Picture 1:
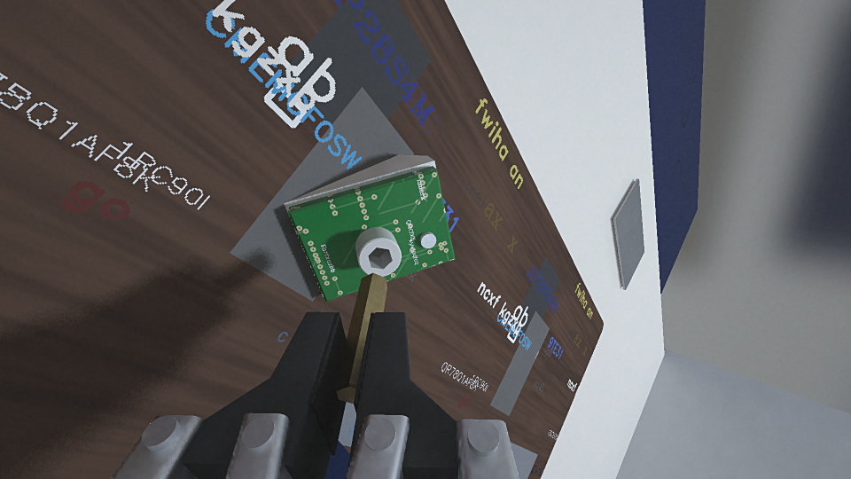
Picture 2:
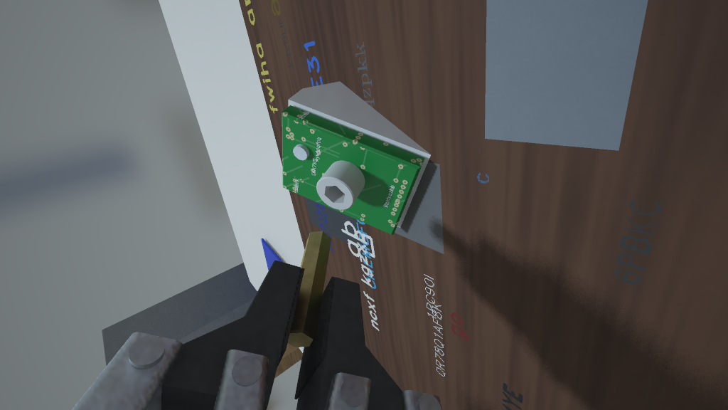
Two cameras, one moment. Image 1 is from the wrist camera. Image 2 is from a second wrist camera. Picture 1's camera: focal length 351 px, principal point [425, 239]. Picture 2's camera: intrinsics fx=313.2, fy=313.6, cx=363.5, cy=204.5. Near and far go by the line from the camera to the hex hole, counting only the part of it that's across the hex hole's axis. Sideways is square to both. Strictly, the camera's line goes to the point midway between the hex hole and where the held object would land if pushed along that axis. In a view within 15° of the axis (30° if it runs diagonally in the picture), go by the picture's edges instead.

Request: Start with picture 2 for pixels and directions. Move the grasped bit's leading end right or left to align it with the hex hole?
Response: Left
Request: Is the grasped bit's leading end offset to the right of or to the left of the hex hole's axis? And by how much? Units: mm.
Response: Right, 4.0 mm
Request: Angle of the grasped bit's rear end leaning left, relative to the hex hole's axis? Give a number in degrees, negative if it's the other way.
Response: -15
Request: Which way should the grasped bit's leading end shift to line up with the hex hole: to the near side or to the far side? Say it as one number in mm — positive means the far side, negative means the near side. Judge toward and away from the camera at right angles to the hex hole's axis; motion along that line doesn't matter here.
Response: -1.3
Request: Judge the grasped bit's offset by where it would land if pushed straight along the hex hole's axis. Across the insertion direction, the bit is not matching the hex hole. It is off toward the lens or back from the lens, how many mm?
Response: Back from the lens, 1.3 mm.
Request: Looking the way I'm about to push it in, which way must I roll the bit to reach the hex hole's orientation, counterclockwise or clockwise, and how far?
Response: Counterclockwise, 10°.
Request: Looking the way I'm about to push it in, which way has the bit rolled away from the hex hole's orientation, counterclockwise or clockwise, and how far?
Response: Clockwise, 10°.
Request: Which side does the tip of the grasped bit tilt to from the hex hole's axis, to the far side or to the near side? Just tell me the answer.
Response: Far side
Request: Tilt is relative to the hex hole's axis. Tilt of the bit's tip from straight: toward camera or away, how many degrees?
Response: Away, 15°
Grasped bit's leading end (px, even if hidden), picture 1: [374, 282]
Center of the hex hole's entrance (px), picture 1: [380, 258]
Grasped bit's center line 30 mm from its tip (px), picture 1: [354, 381]
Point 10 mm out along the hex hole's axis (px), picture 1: [384, 272]
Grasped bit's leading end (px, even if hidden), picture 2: [319, 238]
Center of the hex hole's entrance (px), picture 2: [334, 194]
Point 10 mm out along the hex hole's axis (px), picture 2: [321, 213]
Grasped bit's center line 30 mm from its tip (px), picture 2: [301, 327]
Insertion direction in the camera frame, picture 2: [0.37, -0.63, 0.68]
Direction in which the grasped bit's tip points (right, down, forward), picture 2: [0.03, -0.60, 0.80]
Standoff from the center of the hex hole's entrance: 17.4 mm
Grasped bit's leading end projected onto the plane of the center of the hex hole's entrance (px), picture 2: [342, 203]
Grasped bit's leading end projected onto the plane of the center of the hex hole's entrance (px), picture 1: [368, 255]
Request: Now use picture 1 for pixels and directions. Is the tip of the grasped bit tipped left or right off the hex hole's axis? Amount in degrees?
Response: Right, 18°
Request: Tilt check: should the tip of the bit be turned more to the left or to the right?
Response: left
